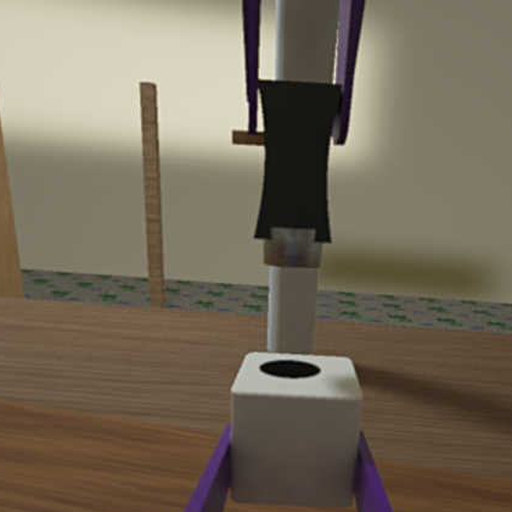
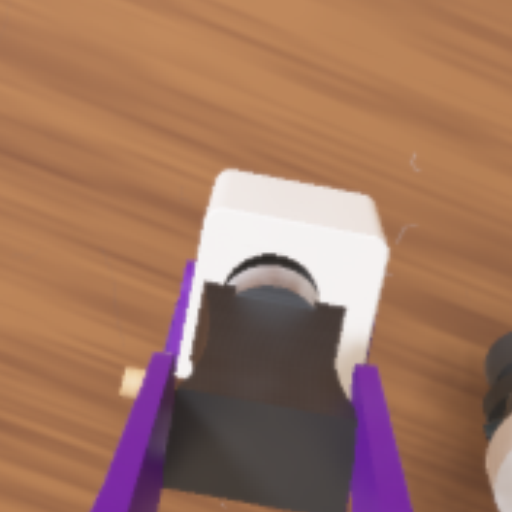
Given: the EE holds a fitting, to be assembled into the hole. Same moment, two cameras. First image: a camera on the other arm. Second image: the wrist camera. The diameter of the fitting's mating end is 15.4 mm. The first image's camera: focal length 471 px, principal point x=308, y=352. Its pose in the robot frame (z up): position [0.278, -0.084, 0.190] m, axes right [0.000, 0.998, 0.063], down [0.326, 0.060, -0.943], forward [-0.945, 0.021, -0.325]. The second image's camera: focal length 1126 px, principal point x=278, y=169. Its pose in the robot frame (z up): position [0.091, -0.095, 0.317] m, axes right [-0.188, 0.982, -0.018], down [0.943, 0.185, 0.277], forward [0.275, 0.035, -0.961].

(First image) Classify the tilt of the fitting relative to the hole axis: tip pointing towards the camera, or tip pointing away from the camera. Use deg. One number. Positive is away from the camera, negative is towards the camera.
0
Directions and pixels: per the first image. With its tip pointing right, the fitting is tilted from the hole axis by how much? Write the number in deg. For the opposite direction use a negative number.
0
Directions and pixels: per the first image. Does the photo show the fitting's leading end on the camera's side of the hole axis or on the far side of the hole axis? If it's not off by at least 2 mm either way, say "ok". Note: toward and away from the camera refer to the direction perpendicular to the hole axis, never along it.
Far side
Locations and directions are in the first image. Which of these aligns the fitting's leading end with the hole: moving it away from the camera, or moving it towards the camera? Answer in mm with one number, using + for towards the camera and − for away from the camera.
7.0
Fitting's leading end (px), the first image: x=292, y=265
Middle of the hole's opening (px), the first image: x=290, y=368
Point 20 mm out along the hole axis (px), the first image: x=293, y=293
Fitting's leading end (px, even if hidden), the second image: x=268, y=316
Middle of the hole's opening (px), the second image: x=270, y=301
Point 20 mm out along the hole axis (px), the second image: x=267, y=347
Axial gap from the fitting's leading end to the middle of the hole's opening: 26.2 mm
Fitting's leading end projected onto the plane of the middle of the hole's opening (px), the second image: x=272, y=260
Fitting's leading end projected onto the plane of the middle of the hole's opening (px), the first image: x=287, y=360
